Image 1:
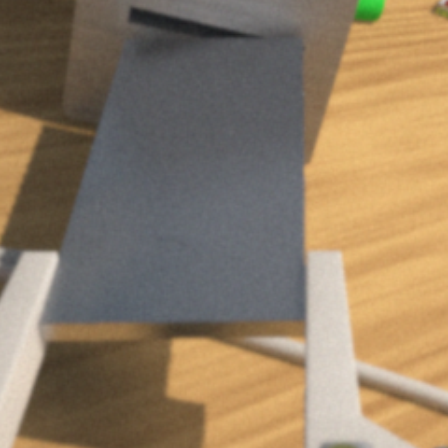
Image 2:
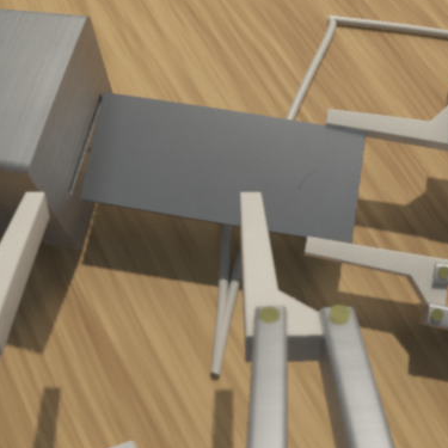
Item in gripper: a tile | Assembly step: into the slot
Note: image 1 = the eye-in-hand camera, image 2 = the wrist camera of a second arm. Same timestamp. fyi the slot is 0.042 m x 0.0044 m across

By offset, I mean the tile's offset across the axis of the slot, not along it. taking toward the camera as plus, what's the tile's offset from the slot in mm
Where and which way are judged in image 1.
-1.8 mm
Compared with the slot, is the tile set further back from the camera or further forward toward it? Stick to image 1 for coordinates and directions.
Further back
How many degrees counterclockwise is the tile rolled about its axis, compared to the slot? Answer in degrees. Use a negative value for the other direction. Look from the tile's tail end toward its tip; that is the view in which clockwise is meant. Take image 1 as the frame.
15
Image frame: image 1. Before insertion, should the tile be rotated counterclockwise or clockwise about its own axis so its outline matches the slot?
clockwise
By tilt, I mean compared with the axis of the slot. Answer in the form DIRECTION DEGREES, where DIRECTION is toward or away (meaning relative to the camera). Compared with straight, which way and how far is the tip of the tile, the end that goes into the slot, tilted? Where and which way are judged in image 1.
toward 2
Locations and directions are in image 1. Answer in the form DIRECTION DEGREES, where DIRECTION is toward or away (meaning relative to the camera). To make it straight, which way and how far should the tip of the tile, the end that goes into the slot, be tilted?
away 2
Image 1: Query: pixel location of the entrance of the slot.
(217, 34)
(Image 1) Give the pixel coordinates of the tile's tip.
(214, 45)
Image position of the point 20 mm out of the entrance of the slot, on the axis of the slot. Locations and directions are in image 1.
(210, 72)
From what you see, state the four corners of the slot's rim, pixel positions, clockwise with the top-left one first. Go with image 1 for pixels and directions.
(129, 5), (305, 46), (301, 63), (127, 22)
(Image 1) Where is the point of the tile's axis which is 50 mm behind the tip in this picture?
(198, 160)
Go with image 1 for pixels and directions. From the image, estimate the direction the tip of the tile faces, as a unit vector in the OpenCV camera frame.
[-0.02, -0.59, 0.81]
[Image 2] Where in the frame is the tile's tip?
(92, 145)
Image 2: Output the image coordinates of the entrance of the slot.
(86, 142)
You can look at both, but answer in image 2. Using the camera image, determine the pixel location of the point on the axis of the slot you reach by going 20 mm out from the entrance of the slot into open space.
(137, 150)
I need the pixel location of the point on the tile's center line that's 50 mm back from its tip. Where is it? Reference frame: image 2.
(224, 166)
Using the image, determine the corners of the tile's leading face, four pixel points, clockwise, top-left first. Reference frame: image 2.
(103, 91), (105, 95), (82, 200), (79, 198)
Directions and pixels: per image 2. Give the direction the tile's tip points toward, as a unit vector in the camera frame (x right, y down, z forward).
[-0.98, -0.16, 0.08]
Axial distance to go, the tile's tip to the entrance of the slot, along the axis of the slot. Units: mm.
2.2 mm
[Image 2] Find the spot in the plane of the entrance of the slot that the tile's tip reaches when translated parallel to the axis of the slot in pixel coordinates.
(87, 144)
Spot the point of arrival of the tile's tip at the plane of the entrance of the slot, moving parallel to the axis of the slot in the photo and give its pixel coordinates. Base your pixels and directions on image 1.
(215, 41)
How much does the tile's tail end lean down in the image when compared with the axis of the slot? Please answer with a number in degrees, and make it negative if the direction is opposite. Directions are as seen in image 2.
0
